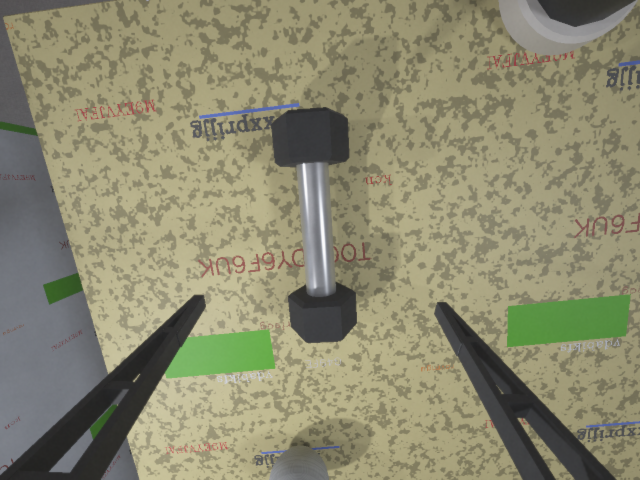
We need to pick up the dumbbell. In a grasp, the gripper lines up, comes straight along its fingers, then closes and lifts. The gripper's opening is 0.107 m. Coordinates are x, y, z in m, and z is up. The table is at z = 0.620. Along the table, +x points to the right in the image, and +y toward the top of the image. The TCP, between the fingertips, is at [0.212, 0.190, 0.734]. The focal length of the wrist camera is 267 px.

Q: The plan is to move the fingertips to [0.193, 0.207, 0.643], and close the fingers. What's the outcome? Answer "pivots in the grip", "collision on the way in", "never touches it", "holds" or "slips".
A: holds

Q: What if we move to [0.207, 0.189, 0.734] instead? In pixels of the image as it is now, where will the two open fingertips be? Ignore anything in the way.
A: [195, 302] and [424, 309]

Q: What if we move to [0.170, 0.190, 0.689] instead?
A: [169, 271] and [339, 276]

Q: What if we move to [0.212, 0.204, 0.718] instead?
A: [216, 261] and [424, 268]

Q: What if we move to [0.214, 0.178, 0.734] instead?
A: [211, 325] and [437, 332]

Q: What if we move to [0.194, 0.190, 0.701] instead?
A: [199, 277] and [381, 282]

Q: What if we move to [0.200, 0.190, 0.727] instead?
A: [187, 294] and [404, 301]

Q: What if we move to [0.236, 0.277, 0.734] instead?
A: [247, 99] and [513, 105]

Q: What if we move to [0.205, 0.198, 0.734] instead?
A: [188, 283] and [421, 290]
